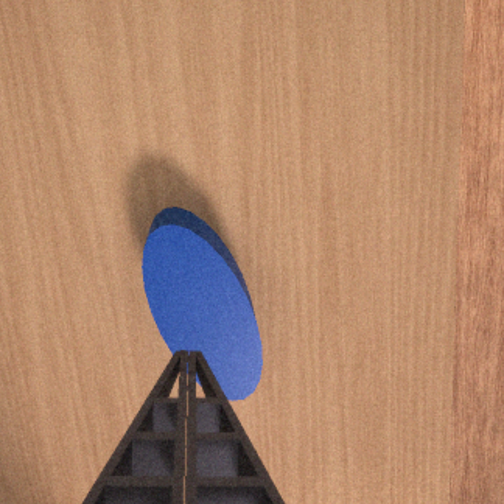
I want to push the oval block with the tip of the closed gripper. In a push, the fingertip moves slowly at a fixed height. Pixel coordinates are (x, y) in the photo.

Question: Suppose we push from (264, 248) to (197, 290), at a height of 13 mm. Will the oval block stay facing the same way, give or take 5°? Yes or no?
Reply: No
